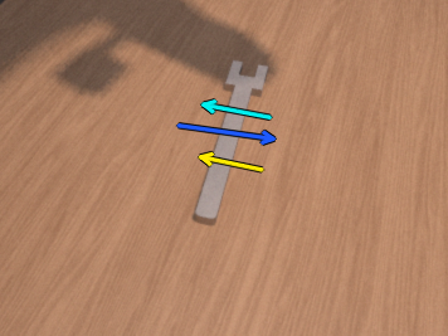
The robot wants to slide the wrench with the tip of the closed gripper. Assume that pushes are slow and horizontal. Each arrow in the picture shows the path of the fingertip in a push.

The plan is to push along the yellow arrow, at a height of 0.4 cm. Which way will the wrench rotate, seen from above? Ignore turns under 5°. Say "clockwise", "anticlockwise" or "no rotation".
clockwise
